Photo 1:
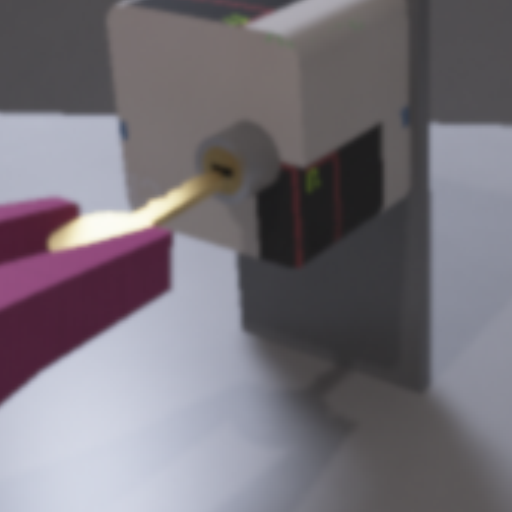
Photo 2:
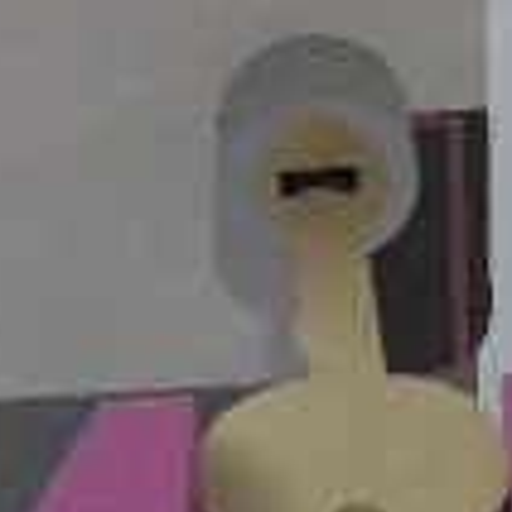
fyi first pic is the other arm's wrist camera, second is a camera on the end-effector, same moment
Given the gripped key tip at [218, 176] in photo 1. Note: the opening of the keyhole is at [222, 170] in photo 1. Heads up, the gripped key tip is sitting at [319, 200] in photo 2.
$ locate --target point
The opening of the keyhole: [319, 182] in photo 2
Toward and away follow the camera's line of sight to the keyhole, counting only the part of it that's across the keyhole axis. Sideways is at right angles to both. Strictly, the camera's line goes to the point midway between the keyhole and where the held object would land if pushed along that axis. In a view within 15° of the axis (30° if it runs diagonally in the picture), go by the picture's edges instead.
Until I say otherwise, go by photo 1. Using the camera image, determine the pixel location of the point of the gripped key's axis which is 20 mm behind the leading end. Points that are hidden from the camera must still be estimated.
[166, 207]
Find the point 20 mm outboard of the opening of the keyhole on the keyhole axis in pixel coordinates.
[168, 201]
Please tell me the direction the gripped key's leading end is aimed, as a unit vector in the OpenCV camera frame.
[0.59, -0.38, 0.71]
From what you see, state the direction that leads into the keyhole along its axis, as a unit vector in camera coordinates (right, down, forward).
[0.61, -0.38, 0.70]
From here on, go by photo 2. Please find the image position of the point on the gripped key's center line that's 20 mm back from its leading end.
[334, 322]
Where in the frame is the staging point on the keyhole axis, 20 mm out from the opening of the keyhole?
[329, 302]
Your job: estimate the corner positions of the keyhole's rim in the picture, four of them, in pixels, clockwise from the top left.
[278, 171], [358, 166], [359, 193], [280, 198]
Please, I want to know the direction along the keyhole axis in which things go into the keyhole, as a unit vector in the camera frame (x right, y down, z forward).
[0.02, -0.50, 0.87]
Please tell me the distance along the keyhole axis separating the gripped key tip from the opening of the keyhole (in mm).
1
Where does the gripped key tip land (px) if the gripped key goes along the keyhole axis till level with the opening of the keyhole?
[319, 192]
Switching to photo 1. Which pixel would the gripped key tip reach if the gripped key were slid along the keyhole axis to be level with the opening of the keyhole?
[222, 174]
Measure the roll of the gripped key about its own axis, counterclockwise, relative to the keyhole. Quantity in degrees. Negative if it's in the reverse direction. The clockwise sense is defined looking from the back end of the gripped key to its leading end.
0.6
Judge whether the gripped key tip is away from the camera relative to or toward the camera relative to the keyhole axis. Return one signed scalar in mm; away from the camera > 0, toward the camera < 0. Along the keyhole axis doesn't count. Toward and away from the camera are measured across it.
1
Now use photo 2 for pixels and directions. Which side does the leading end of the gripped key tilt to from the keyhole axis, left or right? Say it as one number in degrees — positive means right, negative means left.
-0.9
